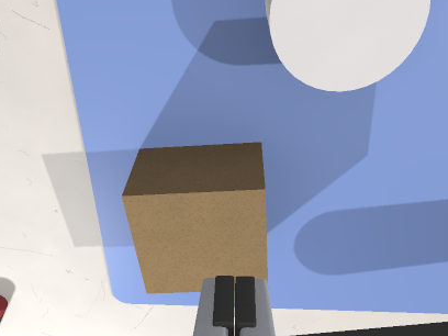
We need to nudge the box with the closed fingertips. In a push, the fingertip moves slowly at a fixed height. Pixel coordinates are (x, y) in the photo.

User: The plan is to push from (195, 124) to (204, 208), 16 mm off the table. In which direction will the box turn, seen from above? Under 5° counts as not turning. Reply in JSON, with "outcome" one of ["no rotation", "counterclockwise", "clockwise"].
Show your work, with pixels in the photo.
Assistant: In the photo, it goes mostly down.
The center of mass is at (203, 218). Projected to the push's height, it's at (204, 209).
The push's line passes through the center of mass.
Pushing down, through the center of mass, slides it with almost no turn.
Answer: {"outcome": "no rotation"}
